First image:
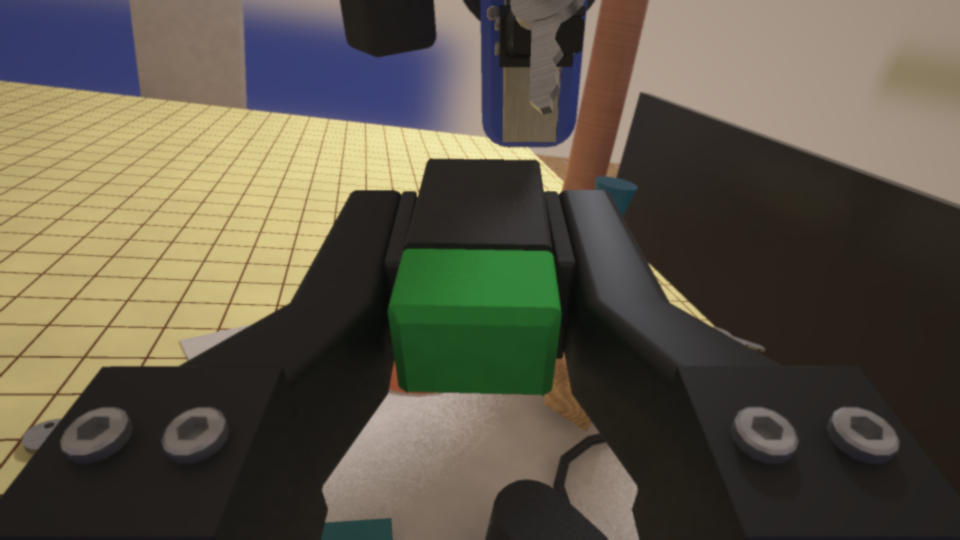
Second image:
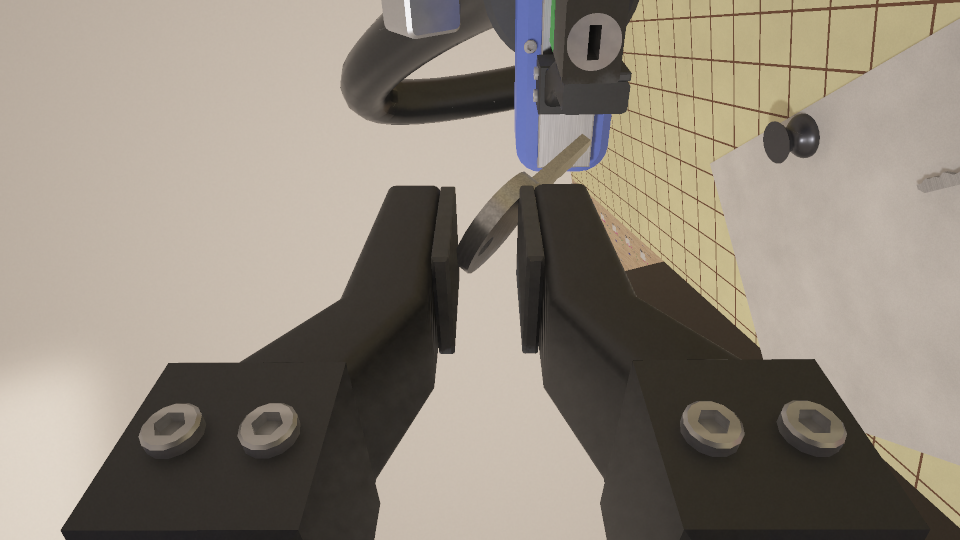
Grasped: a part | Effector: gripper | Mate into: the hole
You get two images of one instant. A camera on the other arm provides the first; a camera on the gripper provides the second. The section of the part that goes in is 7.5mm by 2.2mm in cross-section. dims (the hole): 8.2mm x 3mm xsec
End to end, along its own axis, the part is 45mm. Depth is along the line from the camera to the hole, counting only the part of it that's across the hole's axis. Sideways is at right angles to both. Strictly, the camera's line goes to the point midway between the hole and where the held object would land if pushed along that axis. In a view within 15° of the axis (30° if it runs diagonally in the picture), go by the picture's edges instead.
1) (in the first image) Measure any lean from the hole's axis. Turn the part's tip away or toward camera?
toward
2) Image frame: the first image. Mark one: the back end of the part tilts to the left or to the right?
right
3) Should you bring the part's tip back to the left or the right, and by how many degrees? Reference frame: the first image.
The right, 5.4°
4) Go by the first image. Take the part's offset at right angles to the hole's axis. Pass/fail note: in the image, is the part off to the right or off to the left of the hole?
Off to the right
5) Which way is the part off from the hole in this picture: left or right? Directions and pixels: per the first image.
right
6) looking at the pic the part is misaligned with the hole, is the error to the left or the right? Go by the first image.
to the right
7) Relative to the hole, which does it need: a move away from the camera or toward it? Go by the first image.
away
